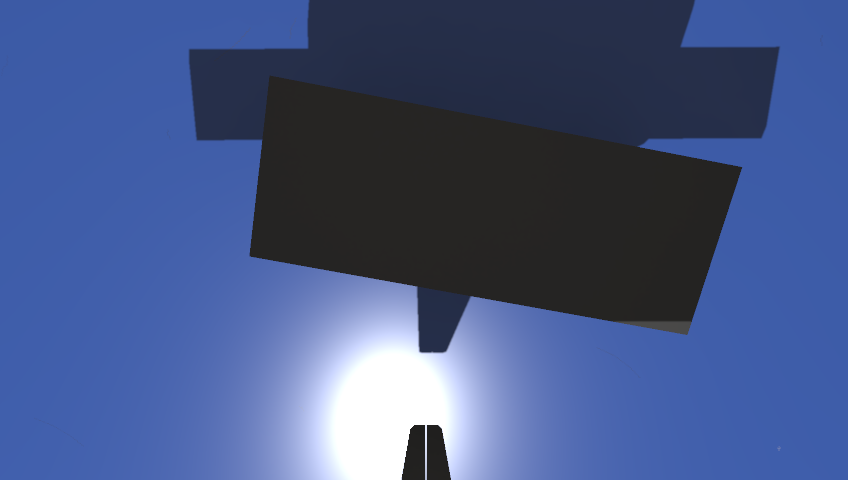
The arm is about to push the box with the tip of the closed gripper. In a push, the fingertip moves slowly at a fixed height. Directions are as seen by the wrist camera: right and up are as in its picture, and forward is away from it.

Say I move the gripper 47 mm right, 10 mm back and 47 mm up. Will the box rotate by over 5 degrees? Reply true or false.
true
